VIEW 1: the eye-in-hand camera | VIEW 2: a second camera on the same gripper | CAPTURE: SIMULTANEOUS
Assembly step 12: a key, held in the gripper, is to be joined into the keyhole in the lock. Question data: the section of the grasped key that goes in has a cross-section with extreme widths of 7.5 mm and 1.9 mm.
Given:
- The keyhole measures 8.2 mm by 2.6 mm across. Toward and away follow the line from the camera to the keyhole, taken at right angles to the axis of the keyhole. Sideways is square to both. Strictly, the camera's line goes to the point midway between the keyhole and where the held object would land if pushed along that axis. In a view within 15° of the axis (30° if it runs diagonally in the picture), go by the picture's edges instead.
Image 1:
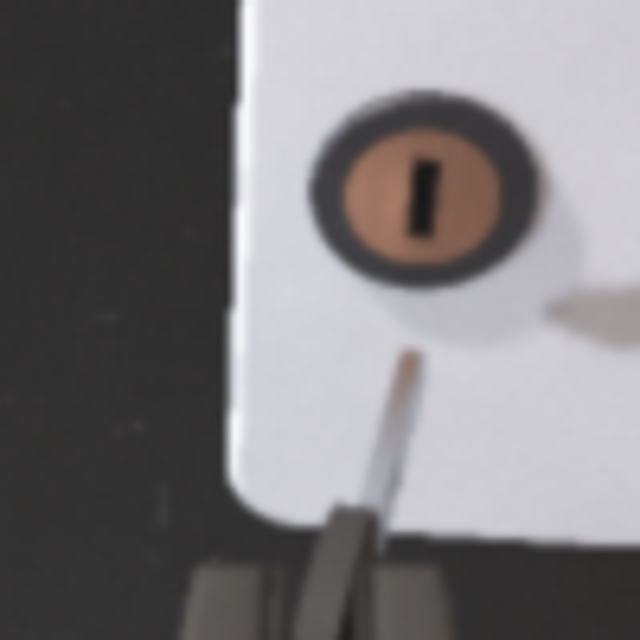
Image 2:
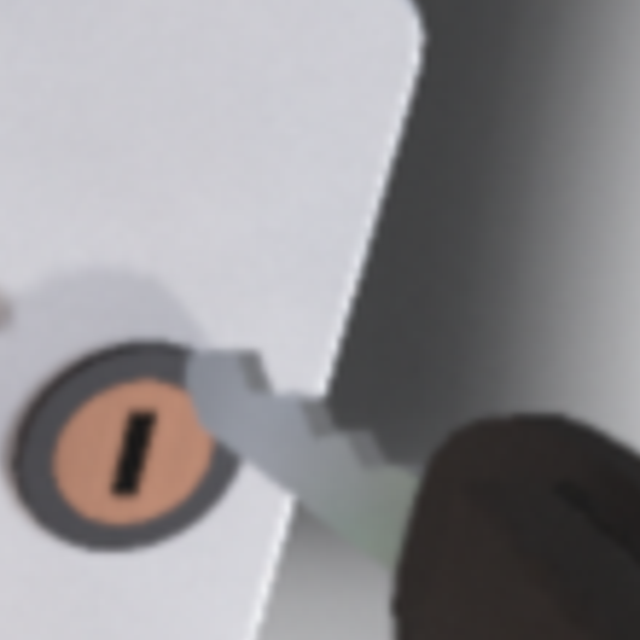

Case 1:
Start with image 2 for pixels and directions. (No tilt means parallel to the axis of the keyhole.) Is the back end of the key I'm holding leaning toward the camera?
No.

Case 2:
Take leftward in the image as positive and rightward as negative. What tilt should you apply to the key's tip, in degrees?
-6°

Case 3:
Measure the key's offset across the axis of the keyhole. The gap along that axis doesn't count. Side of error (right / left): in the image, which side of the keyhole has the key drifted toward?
Right

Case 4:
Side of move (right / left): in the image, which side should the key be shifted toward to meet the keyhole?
Left

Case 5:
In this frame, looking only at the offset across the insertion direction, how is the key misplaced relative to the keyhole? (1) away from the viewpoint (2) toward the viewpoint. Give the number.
2

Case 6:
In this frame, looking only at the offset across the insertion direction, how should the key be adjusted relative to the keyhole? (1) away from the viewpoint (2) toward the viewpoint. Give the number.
1

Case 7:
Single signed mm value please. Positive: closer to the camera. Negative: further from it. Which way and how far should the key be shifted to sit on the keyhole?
-8.1
